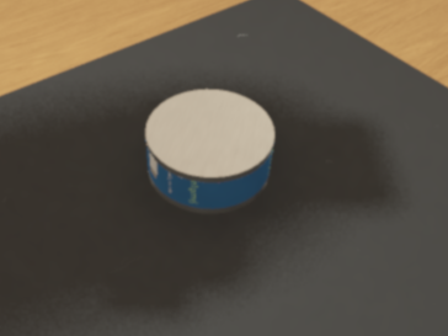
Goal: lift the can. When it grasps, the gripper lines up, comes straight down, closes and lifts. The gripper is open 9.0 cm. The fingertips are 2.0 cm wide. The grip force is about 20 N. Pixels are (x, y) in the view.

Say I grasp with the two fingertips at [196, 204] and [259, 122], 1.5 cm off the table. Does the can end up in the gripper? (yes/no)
yes
